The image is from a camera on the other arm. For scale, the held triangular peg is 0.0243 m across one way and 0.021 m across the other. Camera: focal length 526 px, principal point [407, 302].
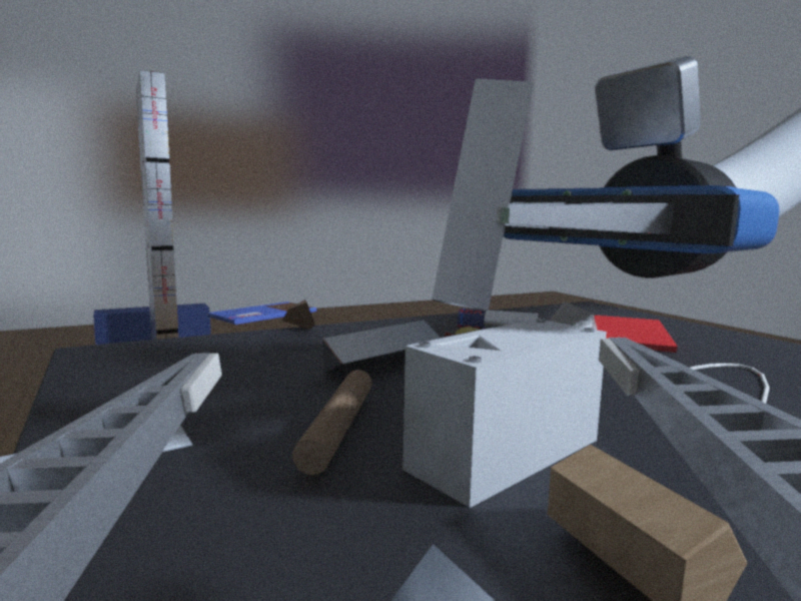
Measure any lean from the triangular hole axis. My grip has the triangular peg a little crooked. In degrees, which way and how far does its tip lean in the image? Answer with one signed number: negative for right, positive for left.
9°
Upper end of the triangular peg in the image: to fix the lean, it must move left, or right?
left
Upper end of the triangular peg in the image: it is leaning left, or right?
right
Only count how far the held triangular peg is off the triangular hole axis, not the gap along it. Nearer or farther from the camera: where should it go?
nearer
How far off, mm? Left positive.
4.5 mm
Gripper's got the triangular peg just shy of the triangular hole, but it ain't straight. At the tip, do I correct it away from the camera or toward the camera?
Away
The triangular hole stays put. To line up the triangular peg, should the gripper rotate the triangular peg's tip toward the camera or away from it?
Rotate the tip 10° away from the camera.
